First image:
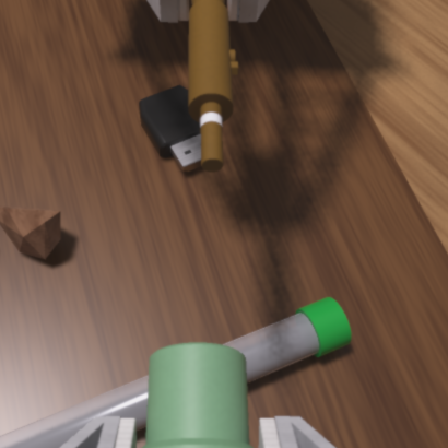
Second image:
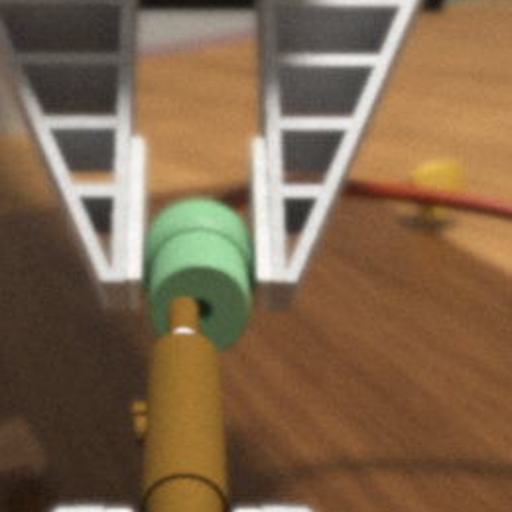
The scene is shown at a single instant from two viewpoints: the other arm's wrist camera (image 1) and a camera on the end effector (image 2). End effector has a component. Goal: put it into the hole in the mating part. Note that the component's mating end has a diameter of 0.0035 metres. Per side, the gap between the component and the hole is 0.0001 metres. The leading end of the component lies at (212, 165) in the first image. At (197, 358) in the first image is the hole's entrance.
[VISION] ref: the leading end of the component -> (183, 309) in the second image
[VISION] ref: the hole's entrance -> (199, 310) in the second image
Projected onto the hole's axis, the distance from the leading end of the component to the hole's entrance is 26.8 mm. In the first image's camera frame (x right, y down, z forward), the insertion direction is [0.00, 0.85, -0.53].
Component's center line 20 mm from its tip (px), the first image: (210, 76)
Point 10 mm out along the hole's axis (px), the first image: (197, 296)
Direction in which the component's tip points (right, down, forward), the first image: [0.01, 0.82, -0.58]
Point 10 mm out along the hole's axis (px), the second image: (200, 341)
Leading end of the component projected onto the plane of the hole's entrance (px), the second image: (183, 229)
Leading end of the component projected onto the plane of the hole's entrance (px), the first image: (214, 329)

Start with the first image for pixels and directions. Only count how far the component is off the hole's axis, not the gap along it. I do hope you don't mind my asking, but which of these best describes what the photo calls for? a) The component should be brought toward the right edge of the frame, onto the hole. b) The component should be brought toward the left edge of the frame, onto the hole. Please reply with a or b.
b

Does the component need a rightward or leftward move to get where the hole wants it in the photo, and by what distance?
Leftward, 2.5 mm

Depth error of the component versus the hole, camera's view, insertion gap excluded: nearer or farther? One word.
nearer

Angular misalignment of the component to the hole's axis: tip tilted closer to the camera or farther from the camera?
Closer
